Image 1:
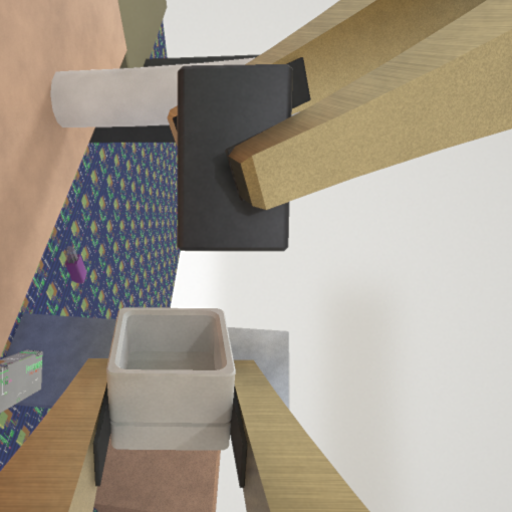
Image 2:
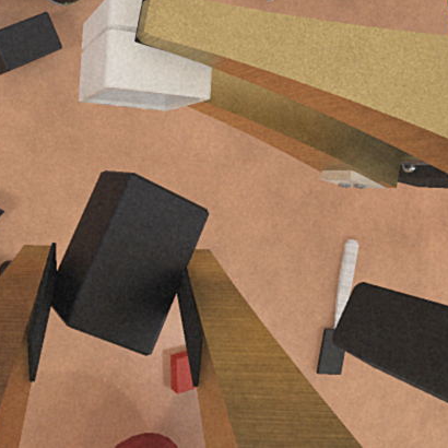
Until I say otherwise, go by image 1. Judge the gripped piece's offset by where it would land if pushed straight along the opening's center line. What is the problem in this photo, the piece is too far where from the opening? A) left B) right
B
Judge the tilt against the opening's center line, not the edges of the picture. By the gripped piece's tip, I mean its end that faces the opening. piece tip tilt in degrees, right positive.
2
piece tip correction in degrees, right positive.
-2
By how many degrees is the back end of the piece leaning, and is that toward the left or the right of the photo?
2°, toward the left.
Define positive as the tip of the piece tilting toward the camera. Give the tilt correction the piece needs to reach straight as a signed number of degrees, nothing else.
-21
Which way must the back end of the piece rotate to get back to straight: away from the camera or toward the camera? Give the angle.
Toward the camera, 21°
